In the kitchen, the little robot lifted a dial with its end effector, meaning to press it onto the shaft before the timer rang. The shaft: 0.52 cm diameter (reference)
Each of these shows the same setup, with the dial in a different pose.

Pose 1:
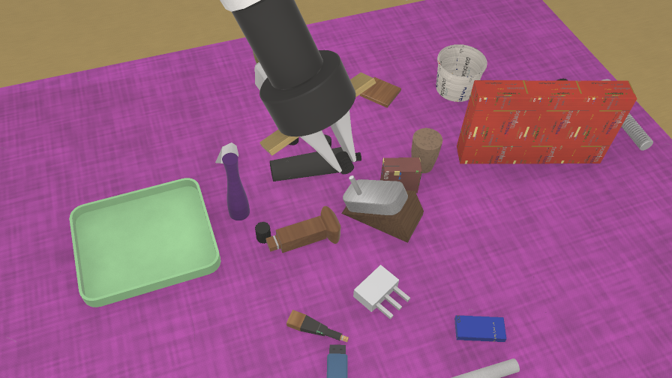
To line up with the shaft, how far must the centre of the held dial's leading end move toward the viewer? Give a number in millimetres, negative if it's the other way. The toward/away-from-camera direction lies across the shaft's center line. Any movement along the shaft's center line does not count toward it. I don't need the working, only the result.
0.0
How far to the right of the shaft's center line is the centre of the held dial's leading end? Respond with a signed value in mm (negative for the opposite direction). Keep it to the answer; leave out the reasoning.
0.0
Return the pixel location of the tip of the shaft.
(351, 177)

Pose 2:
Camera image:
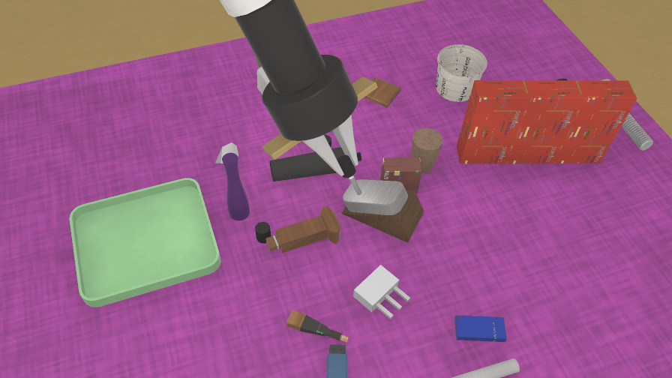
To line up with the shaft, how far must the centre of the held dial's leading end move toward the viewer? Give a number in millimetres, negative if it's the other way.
0.1
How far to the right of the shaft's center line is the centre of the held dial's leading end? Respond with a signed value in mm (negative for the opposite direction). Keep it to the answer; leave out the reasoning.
0.0
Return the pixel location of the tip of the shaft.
(351, 177)

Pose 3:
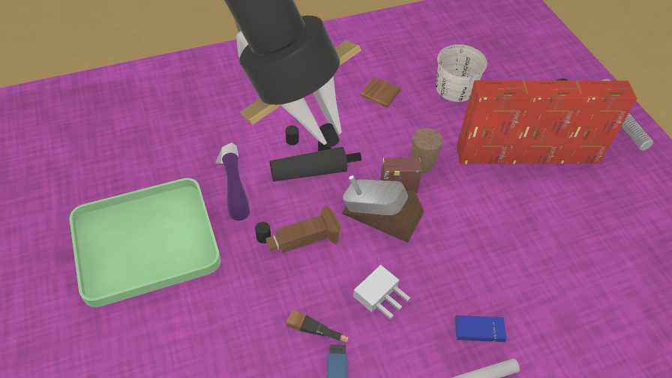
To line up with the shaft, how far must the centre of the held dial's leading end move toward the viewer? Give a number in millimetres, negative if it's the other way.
-0.8
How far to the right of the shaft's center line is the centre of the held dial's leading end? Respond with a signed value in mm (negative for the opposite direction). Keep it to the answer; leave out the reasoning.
-0.8
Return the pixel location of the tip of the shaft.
(351, 177)

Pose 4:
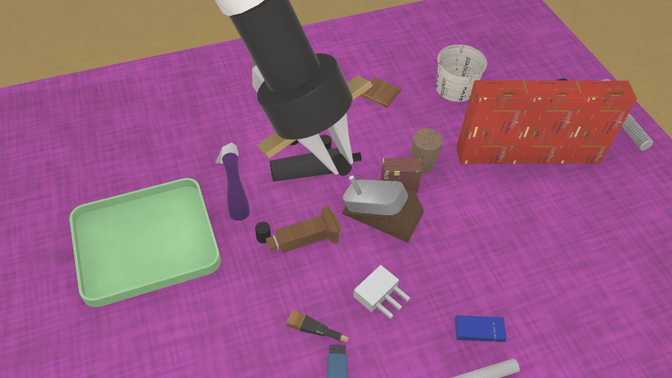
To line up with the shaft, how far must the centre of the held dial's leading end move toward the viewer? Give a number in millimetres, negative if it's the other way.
3.3
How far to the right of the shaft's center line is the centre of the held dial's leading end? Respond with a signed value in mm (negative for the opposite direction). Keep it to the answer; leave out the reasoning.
-1.8
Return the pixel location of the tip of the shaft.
(351, 177)

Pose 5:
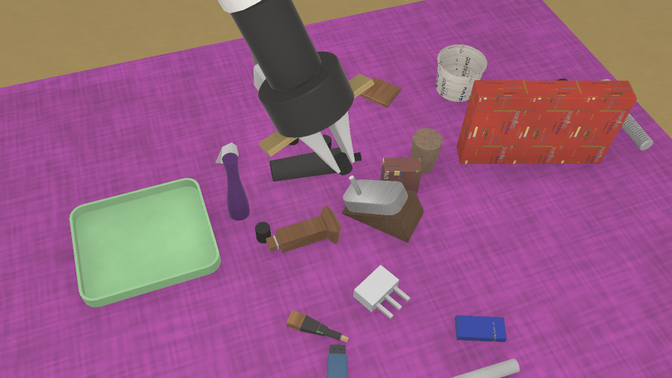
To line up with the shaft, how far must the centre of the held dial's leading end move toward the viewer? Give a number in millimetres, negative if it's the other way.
1.2
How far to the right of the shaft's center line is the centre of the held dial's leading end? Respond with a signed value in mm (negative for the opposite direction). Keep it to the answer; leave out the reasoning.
-1.7
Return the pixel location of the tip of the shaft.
(351, 177)

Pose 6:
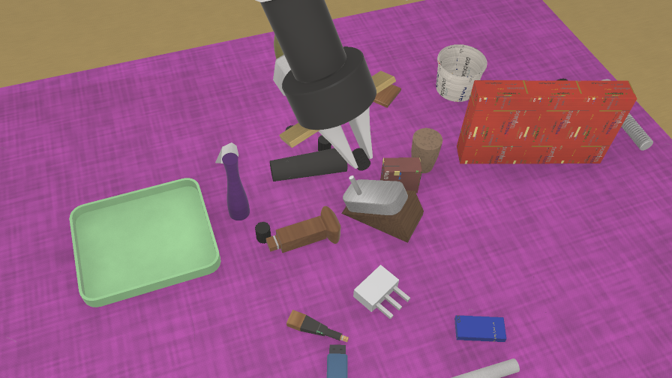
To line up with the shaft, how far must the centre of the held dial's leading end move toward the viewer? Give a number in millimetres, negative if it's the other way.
3.5
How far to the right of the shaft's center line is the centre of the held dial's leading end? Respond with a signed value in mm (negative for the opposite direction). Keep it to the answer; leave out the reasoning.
16.3
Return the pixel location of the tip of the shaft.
(351, 177)

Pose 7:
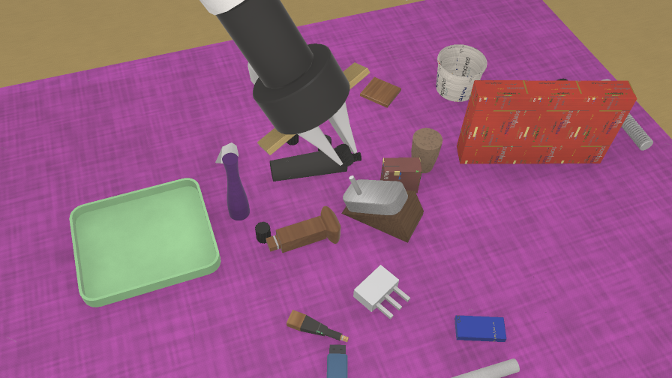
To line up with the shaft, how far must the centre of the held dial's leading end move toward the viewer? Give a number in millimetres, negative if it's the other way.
-1.7
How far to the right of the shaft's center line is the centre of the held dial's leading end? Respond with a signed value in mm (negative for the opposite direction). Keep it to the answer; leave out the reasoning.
3.0
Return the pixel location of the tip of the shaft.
(351, 177)

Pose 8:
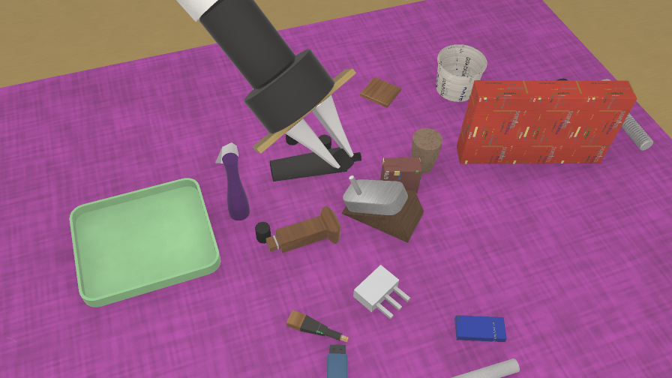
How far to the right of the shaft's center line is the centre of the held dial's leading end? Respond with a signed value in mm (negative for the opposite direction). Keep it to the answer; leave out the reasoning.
1.7
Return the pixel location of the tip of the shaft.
(351, 177)
